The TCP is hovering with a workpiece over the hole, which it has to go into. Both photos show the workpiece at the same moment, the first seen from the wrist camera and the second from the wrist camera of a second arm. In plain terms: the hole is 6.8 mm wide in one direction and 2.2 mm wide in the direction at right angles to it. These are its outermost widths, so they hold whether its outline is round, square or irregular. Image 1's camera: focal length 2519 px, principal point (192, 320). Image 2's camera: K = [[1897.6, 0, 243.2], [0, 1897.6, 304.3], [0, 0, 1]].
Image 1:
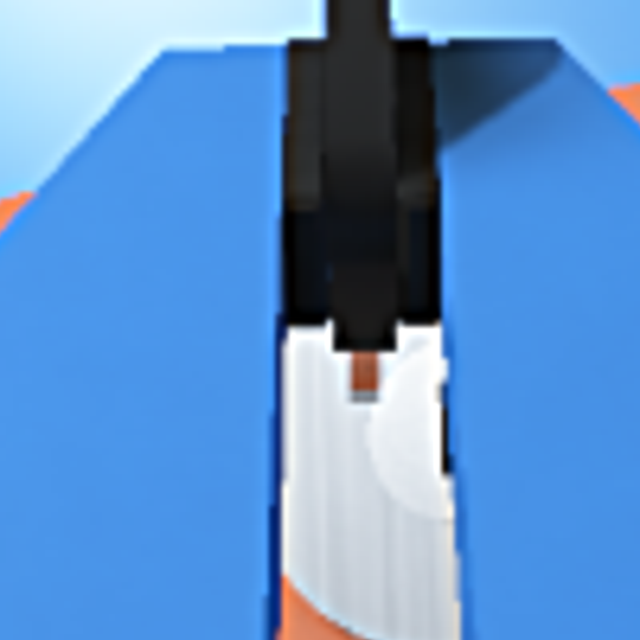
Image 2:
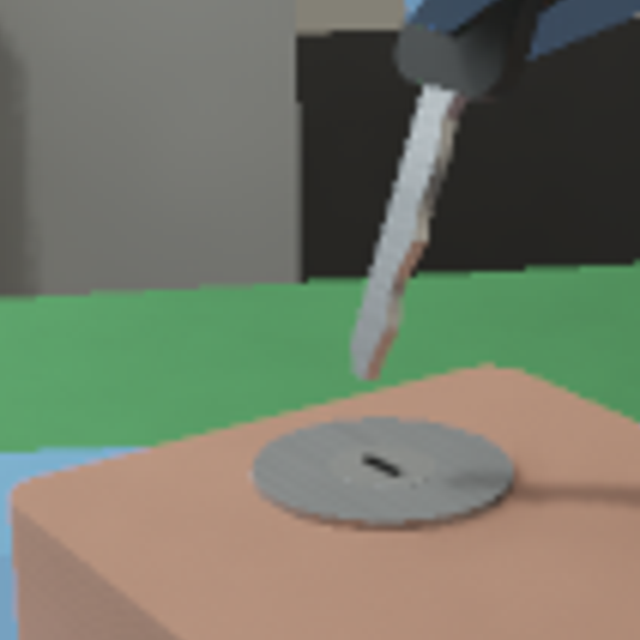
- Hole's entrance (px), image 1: (457, 427)
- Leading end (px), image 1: (365, 387)
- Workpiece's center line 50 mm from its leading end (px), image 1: (357, 53)
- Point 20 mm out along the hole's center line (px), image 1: (352, 344)
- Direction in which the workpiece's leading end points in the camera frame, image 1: [0.07, 0.32, 0.94]
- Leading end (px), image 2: (366, 378)
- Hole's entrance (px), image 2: (382, 466)
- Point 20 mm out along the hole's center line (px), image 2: (382, 304)
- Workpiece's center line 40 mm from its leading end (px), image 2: (463, 38)
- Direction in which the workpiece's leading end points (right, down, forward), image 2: [-0.27, 0.96, 0.13]
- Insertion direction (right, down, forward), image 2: [0.02, 0.95, 0.31]
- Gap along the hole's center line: 11 mm
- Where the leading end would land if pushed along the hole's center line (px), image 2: (366, 470)
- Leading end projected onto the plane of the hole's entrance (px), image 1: (424, 432)

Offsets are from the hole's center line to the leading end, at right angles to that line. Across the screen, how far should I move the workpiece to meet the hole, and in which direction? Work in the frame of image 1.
2 mm to the right

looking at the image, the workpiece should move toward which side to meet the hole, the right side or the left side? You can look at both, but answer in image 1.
the right side

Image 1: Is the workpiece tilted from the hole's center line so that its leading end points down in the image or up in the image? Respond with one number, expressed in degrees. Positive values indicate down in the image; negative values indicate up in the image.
0
